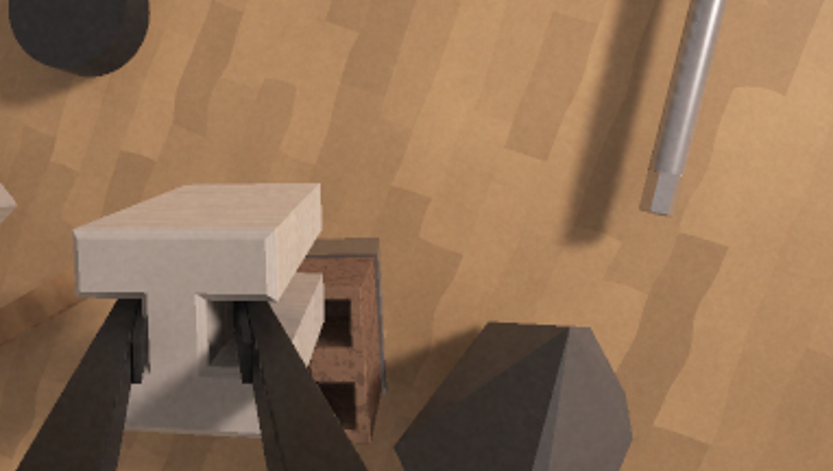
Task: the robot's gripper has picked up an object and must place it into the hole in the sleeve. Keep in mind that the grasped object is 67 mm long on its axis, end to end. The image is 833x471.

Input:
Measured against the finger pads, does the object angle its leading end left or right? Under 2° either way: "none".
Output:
right
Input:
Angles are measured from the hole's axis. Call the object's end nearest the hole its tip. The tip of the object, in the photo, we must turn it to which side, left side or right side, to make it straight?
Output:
right
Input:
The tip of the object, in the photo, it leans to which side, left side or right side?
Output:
left
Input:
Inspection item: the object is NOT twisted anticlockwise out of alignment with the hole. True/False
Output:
True
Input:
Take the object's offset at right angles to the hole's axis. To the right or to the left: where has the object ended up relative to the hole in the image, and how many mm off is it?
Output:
To the left, 4.9 mm
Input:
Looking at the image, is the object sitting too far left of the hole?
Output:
Yes
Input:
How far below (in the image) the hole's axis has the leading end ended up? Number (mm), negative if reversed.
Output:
-29.2
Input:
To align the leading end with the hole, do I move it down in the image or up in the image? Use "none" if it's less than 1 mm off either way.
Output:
down
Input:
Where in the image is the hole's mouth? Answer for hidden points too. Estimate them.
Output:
[286, 365]
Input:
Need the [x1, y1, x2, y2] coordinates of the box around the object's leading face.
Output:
[192, 188, 319, 311]
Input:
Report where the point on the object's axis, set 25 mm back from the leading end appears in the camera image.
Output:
[232, 273]
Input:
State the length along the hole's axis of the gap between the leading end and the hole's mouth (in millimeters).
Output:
12.3
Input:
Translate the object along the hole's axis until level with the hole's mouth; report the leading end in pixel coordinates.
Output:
[266, 240]
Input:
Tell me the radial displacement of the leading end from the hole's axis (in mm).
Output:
29.6
